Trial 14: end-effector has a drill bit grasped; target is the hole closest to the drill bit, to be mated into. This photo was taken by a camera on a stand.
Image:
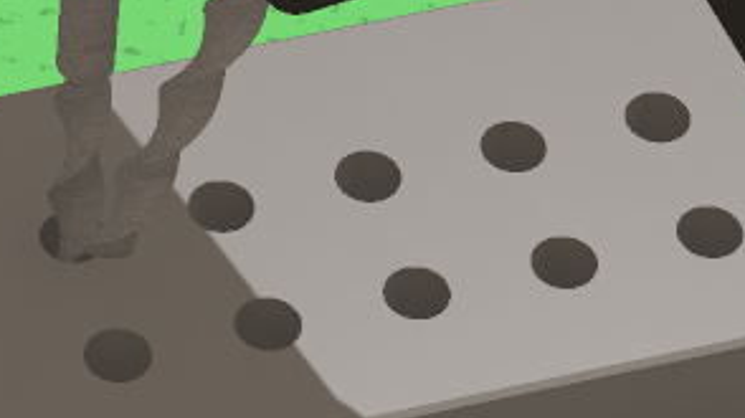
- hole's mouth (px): x=118, y=355
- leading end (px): x=106, y=247
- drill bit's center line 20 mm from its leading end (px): x=182, y=108
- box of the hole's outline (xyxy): [84, 328, 152, 382]
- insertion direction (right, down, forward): [-0.03, 0.59, 0.81]
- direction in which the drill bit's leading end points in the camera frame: [-0.26, 0.48, 0.84]
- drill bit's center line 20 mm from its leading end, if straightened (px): x=119, y=79
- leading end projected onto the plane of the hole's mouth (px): x=100, y=328
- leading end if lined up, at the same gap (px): x=124, y=274
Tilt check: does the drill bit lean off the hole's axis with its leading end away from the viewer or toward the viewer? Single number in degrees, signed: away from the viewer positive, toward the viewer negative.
+5
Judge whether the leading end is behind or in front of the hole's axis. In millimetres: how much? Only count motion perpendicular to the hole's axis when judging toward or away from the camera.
3 mm behind
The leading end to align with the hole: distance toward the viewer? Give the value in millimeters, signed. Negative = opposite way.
+3
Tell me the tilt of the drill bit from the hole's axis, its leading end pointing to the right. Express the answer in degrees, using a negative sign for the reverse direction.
-14
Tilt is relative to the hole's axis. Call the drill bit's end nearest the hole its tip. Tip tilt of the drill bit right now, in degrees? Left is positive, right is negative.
+14°
